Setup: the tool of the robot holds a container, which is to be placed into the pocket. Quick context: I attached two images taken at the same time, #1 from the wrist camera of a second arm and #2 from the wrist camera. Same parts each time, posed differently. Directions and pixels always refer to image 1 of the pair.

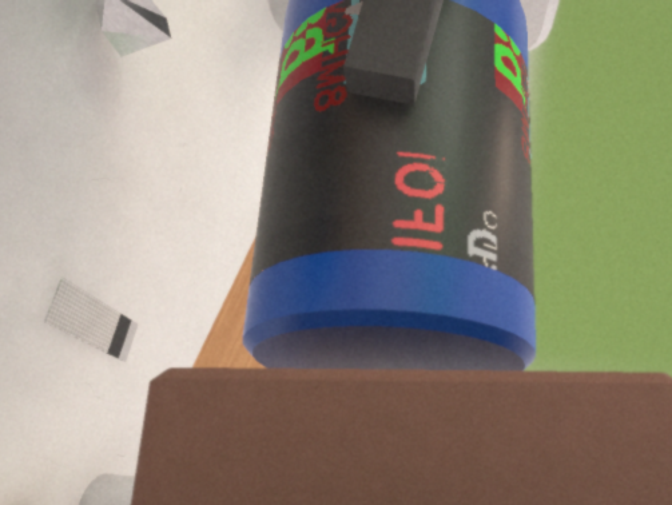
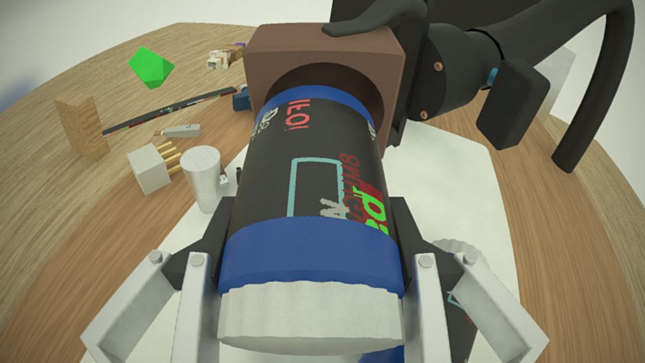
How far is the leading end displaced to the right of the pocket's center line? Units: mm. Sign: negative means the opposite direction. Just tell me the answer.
-3.3

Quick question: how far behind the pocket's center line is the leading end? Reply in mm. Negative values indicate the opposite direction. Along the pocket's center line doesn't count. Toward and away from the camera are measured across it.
4.5
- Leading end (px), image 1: [389, 366]
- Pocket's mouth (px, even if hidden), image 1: [406, 411]
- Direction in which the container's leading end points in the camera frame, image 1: [-0.04, 0.95, -0.31]

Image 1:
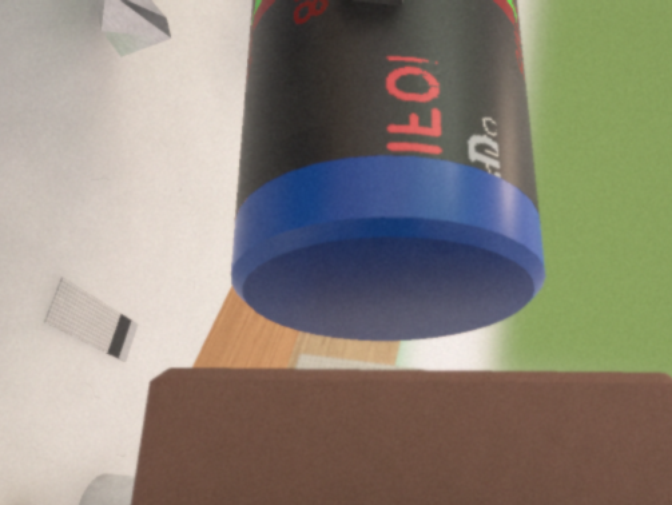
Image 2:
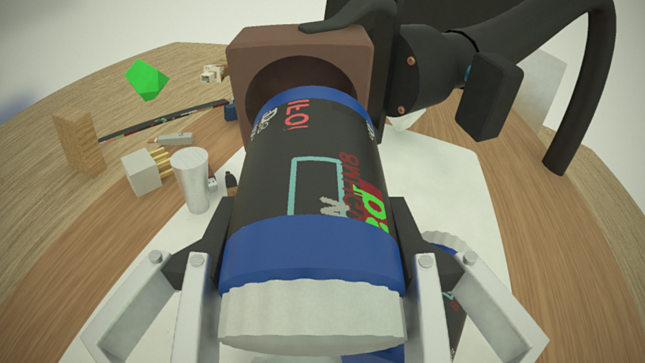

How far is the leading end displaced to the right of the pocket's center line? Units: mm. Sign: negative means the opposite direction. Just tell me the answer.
-3.3

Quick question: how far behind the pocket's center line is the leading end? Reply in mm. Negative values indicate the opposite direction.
-6.1
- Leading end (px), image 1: [389, 300]
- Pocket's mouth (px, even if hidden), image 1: [406, 411]
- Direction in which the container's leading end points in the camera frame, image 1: [0.02, 0.95, -0.32]

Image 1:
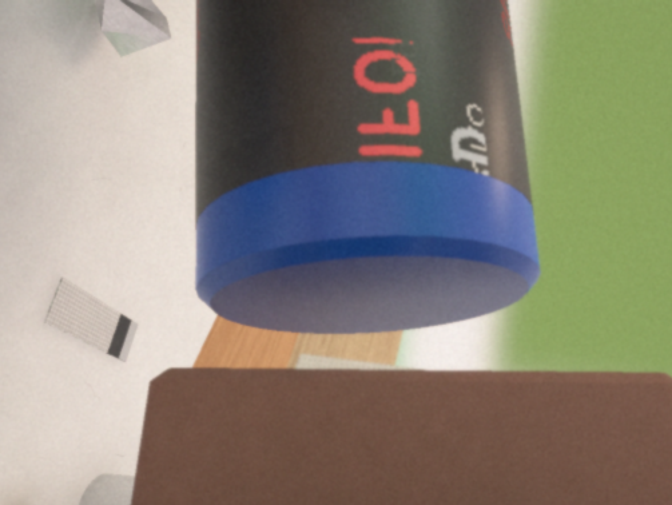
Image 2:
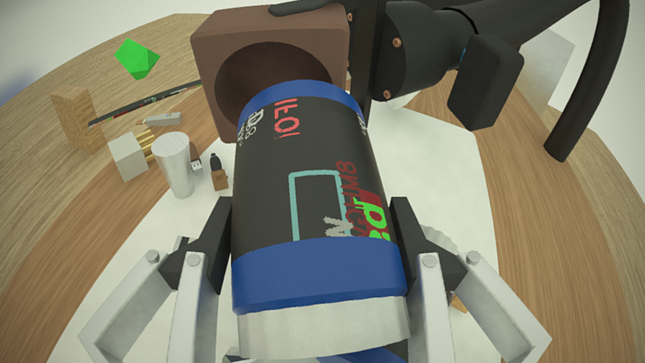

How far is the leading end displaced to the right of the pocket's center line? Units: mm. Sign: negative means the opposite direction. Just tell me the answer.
-6.2

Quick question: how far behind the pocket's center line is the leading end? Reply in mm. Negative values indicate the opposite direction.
-13.4
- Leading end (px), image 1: [372, 304]
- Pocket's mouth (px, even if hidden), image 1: [406, 411]
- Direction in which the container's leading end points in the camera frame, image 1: [0.07, 0.98, -0.20]
